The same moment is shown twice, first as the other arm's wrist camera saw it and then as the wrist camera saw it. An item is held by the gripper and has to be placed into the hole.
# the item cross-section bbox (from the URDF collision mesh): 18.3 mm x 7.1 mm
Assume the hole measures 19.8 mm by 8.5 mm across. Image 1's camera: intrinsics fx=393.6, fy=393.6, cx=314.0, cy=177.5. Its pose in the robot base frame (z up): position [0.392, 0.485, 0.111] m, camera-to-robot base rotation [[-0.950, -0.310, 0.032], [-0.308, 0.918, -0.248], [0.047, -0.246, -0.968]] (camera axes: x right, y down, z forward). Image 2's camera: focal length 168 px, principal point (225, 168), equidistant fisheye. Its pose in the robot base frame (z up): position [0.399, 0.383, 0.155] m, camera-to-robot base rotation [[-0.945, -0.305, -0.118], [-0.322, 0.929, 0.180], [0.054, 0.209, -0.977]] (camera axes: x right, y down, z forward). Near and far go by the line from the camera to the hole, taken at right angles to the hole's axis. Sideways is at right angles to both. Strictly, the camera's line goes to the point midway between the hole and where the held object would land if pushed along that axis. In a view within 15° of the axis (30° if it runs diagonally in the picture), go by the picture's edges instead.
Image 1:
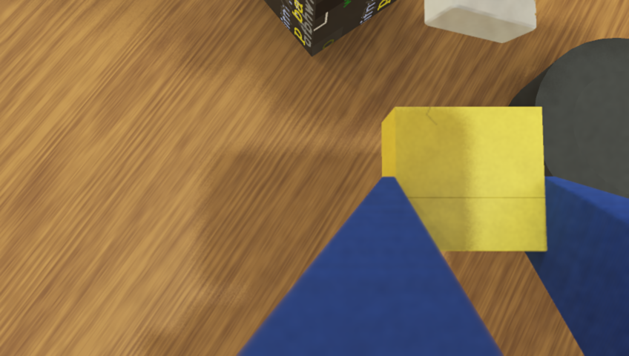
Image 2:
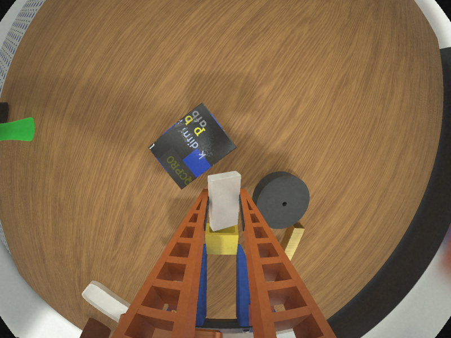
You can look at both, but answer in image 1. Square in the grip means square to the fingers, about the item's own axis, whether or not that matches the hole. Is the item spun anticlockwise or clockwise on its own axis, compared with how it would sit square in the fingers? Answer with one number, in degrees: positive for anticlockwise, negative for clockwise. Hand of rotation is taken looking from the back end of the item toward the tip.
25
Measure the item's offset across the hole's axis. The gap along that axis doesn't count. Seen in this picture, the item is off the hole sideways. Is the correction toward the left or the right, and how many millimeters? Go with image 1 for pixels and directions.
Toward the left, 4.7 mm
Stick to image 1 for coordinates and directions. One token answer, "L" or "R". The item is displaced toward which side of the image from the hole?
R
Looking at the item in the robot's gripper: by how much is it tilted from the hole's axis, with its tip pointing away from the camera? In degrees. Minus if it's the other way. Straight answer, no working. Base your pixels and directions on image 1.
0
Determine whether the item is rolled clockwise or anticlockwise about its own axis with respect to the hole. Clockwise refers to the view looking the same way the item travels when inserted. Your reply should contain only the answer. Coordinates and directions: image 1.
anticlockwise
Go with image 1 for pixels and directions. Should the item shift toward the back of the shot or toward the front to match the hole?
Toward the back
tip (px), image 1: (481, 27)
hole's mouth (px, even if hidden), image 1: (454, 115)
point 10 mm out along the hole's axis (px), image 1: (453, 62)
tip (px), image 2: (223, 225)
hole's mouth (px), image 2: (221, 229)
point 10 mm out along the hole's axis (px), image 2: (221, 219)
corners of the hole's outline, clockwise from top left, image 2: (209, 225), (234, 225), (235, 232), (208, 232)
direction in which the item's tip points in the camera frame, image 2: [-0.02, 0.92, 0.38]
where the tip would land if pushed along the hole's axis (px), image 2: (223, 237)
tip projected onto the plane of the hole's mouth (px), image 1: (483, 102)
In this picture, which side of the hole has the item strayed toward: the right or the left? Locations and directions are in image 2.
It has strayed toward the right.
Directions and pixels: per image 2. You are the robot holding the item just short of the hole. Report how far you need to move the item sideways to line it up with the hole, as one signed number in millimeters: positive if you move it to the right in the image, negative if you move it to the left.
-1.4 mm
